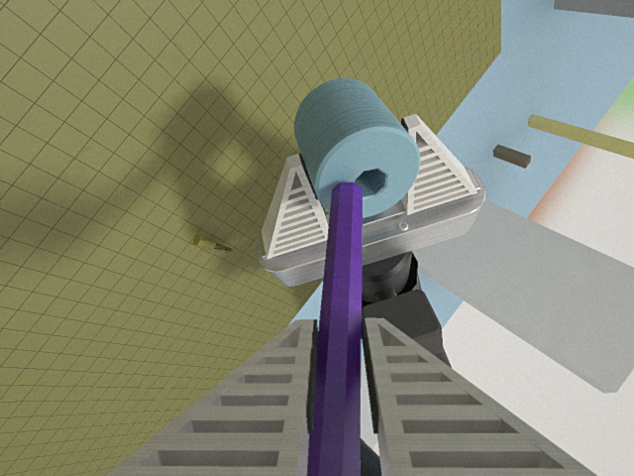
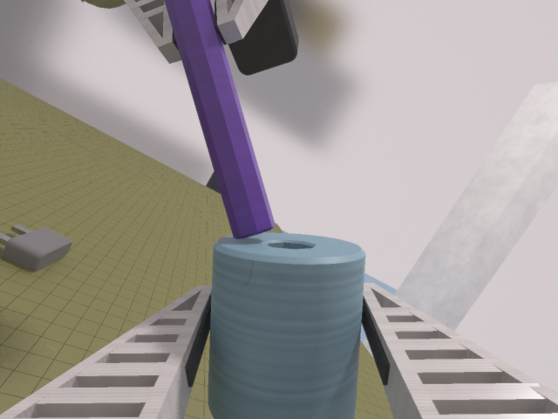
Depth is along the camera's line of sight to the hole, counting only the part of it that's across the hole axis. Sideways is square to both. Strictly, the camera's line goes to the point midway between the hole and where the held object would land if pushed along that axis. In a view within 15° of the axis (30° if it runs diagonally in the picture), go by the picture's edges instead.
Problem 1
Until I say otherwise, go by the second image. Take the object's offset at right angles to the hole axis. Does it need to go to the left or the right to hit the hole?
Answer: right
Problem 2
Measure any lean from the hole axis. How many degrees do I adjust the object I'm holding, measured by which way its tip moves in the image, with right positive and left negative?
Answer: -19°
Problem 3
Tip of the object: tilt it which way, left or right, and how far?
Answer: 19° to the left
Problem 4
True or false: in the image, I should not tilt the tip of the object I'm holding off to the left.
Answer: False
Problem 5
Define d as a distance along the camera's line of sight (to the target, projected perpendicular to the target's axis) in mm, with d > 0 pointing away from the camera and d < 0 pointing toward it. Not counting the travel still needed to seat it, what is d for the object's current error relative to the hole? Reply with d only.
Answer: 2
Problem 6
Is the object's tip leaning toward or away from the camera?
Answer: It's leaning toward the camera.
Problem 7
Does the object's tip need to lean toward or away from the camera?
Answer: It needs to lean away from the camera.
